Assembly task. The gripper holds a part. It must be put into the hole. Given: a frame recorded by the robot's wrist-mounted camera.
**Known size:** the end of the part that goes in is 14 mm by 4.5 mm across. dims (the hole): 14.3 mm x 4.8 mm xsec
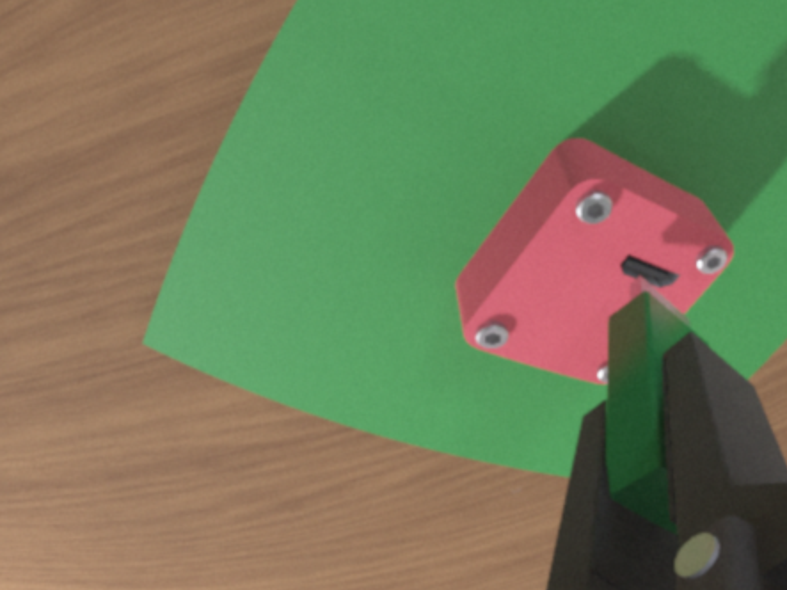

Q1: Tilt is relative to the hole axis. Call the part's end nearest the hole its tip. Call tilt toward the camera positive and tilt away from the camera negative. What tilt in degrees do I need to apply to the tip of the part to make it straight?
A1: +16°
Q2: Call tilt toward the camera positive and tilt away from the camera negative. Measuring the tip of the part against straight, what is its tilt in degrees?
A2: -16°
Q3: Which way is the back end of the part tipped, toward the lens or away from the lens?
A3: Toward the lens
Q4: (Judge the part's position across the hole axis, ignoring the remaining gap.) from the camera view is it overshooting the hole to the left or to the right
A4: to the left
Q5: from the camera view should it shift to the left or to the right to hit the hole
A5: to the right
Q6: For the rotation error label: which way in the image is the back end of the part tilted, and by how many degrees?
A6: Left, 12°
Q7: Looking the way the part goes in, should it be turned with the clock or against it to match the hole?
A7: Against it
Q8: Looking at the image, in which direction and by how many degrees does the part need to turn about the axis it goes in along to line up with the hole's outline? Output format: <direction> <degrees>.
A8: counterclockwise 11
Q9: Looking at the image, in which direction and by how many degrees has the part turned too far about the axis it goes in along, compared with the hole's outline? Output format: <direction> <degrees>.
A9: clockwise 11
